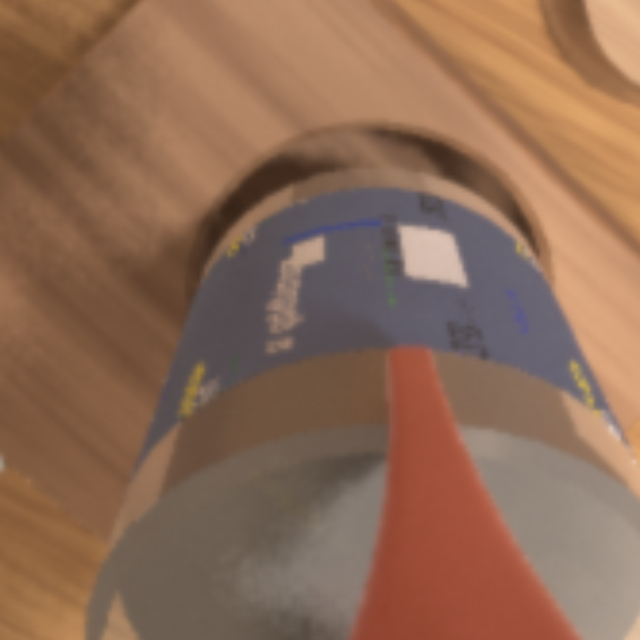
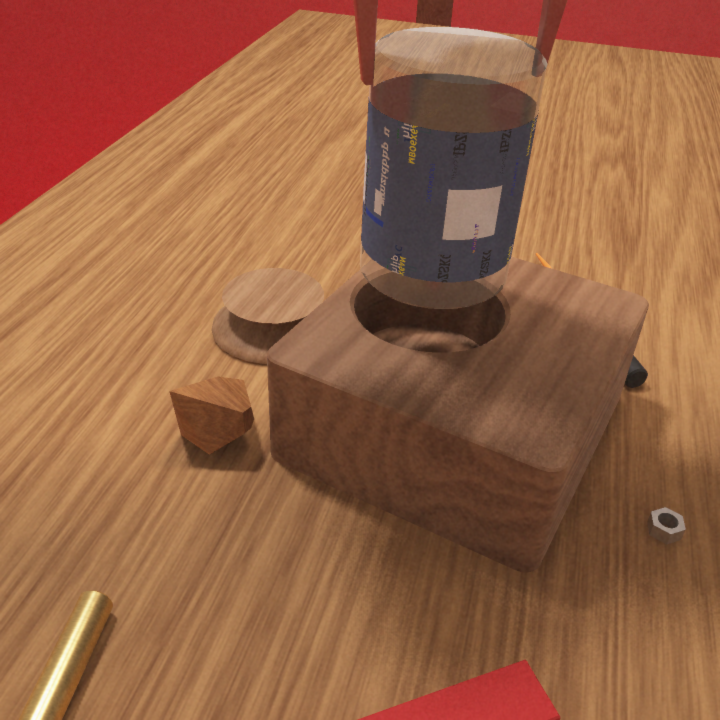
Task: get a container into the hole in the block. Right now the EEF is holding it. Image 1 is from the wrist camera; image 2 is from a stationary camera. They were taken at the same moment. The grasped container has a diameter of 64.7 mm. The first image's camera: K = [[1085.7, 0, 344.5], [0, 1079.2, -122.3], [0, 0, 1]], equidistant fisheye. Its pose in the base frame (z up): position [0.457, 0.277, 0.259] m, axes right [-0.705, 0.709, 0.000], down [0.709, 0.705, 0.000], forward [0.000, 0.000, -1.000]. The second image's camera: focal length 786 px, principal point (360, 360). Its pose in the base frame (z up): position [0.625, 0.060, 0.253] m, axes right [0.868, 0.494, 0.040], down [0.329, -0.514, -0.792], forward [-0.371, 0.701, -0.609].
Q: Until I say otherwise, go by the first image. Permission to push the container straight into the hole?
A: Yes. It's lined up and straight, so push it straight in.
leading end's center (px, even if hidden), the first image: (372, 331)
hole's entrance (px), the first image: (370, 297)
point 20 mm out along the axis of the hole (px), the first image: (372, 338)
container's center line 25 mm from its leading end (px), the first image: (376, 394)
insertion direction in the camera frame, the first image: [0.00, 0.00, 1.00]
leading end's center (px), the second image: (433, 270)
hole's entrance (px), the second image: (429, 304)
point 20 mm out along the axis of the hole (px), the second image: (434, 266)
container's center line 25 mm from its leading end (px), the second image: (439, 219)
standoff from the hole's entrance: 0.0177 m
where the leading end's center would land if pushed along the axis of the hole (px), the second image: (429, 304)
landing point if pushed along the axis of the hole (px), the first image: (370, 295)
